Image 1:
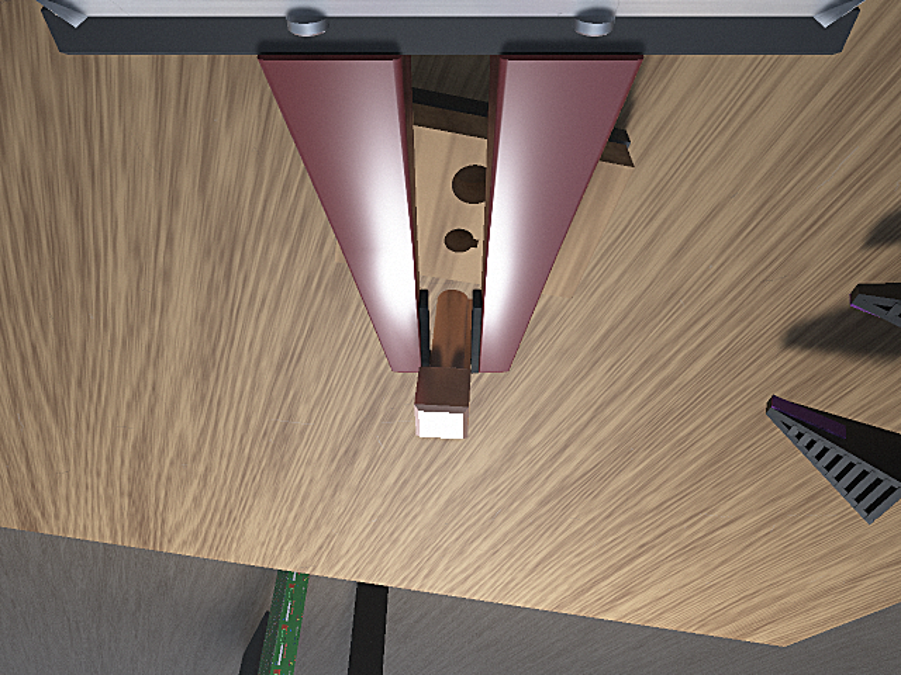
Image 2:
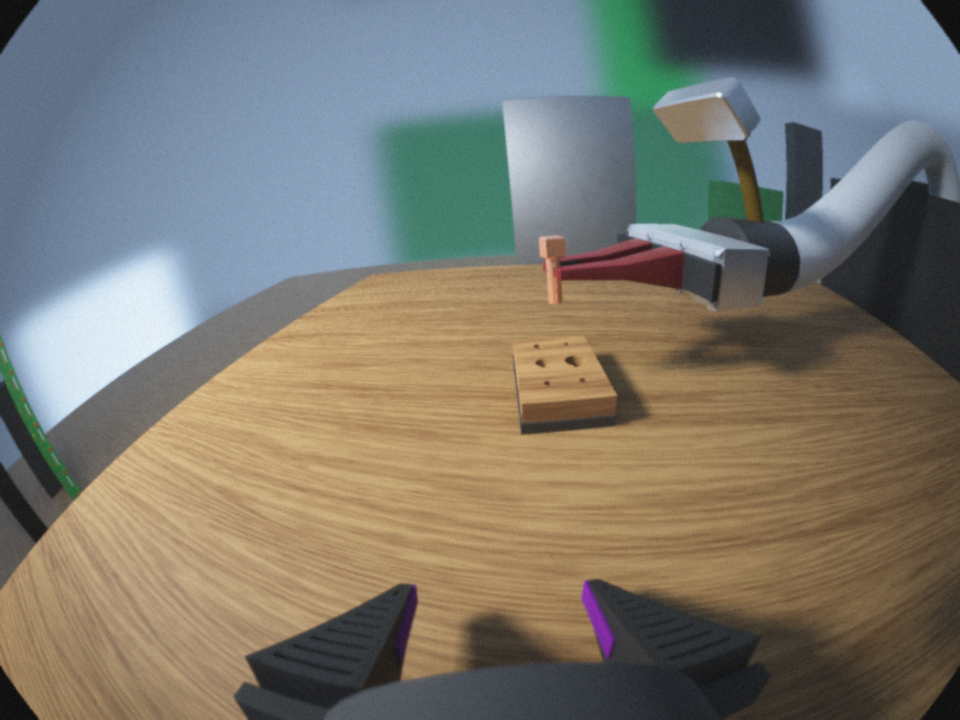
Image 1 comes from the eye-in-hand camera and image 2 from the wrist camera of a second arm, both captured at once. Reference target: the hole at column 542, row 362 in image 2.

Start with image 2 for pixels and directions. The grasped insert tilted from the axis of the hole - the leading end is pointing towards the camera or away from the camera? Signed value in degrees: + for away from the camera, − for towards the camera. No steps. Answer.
-4
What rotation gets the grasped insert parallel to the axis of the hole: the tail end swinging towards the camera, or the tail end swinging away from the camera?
Towards
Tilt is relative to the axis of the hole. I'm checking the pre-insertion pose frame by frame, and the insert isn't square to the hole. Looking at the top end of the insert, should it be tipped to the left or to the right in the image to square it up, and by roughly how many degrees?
To the right, about 2°
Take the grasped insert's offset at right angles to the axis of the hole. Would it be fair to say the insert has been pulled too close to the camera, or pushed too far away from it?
pushed
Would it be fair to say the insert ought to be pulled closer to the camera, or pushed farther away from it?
pulled
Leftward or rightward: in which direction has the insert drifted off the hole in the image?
Rightward
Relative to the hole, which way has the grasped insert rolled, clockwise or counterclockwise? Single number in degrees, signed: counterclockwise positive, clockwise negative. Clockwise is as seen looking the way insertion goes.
12
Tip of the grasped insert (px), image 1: (453, 301)
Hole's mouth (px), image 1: (459, 240)
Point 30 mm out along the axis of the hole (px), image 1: (460, 311)
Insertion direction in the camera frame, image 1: [0.00, -0.73, 0.68]
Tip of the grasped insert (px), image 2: (555, 301)
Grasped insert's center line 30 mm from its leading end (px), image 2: (552, 249)
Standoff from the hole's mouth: 36.1 mm
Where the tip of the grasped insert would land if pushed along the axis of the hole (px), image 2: (556, 358)
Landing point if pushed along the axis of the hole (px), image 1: (452, 214)
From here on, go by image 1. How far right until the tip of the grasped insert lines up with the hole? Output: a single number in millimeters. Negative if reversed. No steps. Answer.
1.8
